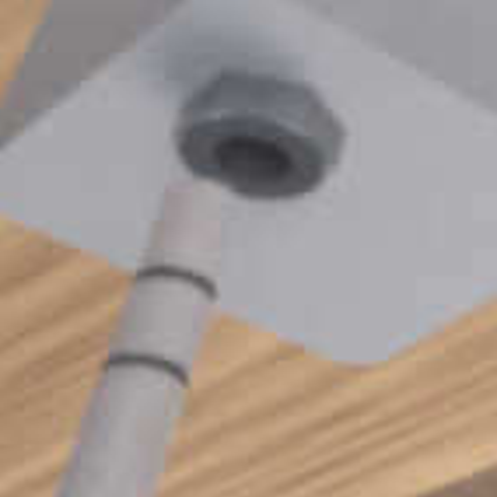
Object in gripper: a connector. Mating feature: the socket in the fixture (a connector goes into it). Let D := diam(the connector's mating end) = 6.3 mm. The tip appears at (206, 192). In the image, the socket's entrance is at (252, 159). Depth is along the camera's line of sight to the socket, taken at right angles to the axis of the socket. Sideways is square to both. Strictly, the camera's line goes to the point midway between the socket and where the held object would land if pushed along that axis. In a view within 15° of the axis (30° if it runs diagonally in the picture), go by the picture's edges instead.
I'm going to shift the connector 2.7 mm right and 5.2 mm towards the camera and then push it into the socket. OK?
No. That move goes the wrong way. Move the connector 2.7 mm right and 5.2 mm away from the camera. Then guide it straight in.
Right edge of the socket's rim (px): (291, 168)
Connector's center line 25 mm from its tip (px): (110, 480)
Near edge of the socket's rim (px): (259, 138)

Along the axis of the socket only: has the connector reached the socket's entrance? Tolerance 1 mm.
No
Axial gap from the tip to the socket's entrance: 7.5 mm
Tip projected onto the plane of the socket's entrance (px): (231, 119)
